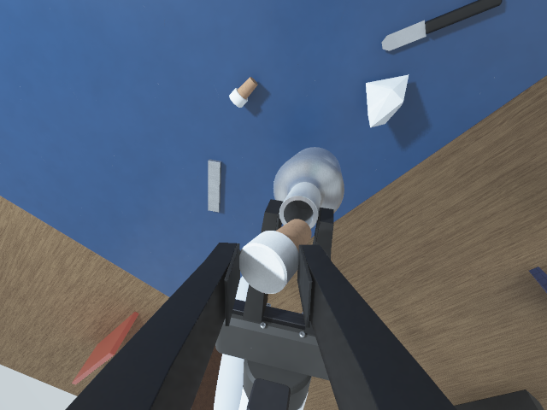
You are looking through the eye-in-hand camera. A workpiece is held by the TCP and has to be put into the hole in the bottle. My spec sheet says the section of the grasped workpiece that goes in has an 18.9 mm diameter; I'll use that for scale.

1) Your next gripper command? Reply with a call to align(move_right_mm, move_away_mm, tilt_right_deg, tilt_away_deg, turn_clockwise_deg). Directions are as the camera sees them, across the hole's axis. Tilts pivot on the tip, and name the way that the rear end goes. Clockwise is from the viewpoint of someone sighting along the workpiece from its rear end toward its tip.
align(-3.7, -5.1, 15, -9, 0)
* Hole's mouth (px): (298, 214)
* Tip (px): (298, 231)
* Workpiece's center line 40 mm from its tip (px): (265, 264)
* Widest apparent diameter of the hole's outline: 30 px
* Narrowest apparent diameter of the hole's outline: 28 px
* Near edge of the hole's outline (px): (303, 201)
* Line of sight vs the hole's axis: 19°
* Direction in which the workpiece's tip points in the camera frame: [0.47, -0.31, 0.82]
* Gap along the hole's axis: 14.1 mm
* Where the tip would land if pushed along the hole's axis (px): (301, 223)
